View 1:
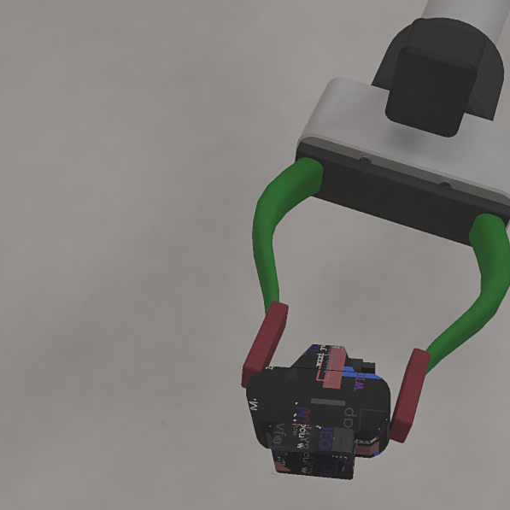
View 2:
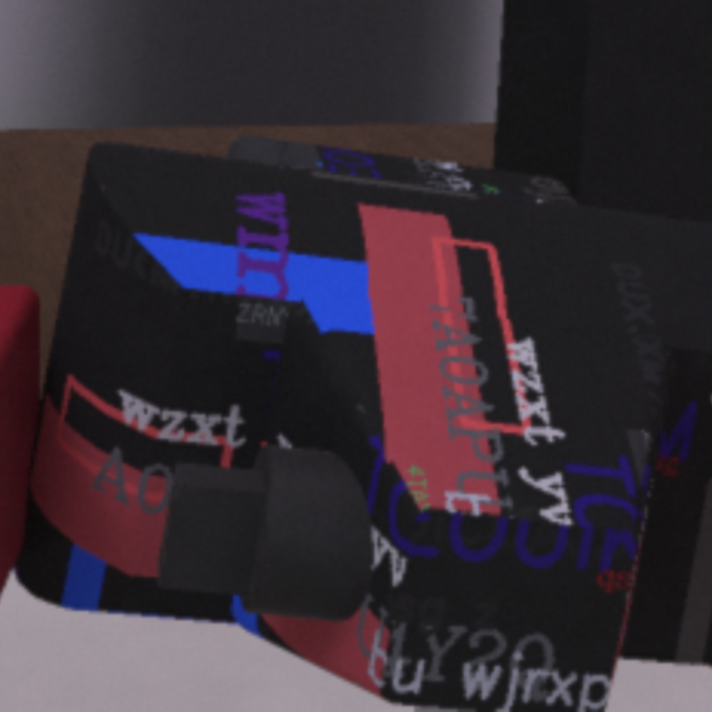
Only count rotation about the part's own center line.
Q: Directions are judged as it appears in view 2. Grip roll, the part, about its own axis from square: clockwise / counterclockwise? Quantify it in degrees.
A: 11 degrees clockwise

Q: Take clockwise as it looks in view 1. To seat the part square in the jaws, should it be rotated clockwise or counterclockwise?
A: clockwise

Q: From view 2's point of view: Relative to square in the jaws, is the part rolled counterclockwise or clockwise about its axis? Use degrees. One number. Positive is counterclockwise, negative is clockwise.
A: -11
